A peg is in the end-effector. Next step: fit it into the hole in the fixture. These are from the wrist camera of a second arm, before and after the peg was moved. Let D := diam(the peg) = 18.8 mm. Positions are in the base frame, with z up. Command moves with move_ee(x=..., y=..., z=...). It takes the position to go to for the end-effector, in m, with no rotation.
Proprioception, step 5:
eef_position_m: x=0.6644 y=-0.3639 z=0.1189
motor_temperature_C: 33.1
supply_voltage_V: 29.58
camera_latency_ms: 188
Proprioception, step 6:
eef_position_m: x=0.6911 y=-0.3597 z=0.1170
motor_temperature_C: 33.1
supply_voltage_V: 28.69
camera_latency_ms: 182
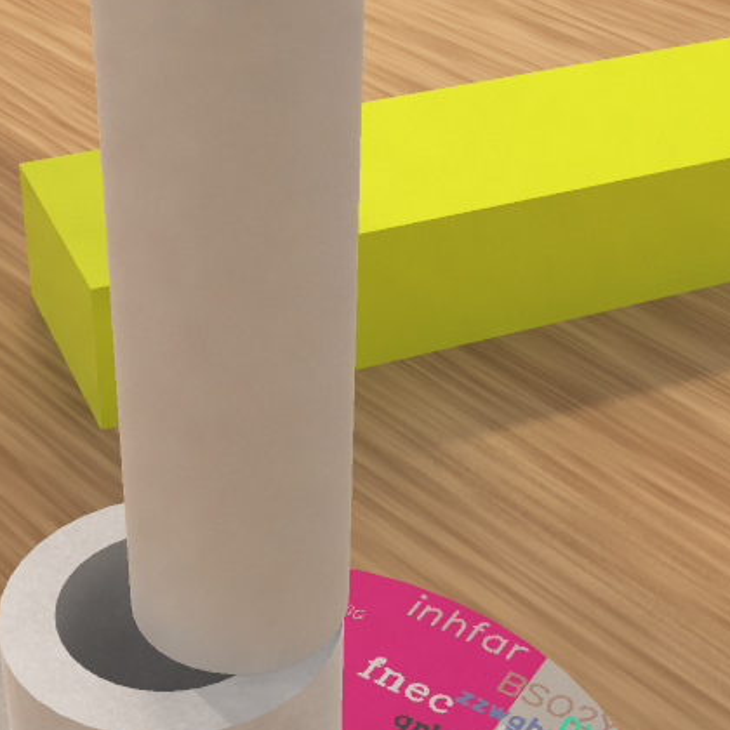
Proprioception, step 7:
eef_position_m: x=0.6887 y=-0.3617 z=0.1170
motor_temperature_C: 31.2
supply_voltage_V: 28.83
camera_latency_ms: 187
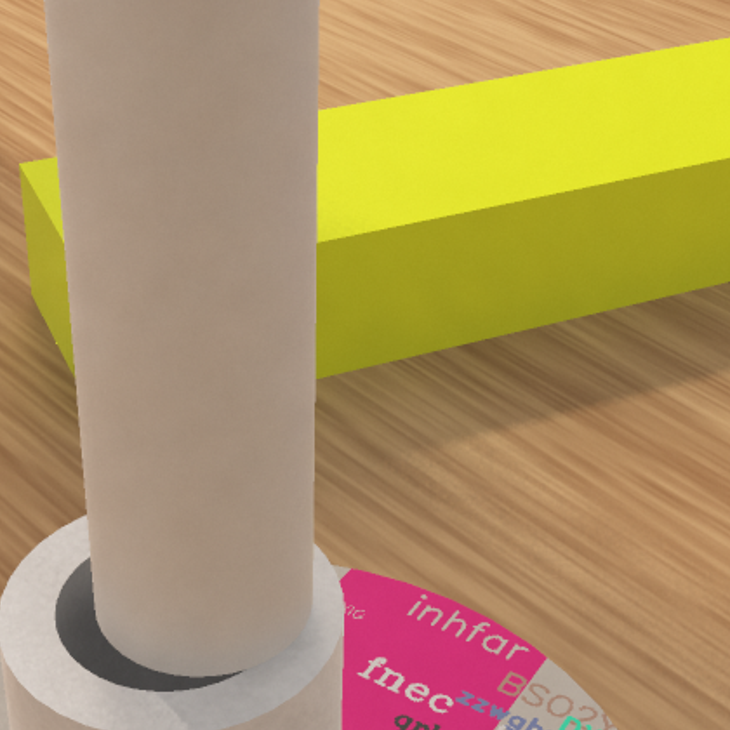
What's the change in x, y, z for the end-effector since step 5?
x=0.0243 y=0.0022 z=-0.0019
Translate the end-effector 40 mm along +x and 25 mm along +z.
move_ee(x=0.7287, y=-0.3617, z=0.1420)
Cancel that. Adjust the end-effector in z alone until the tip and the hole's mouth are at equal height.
move_ee(x=0.6887, y=-0.3617, z=0.1168)
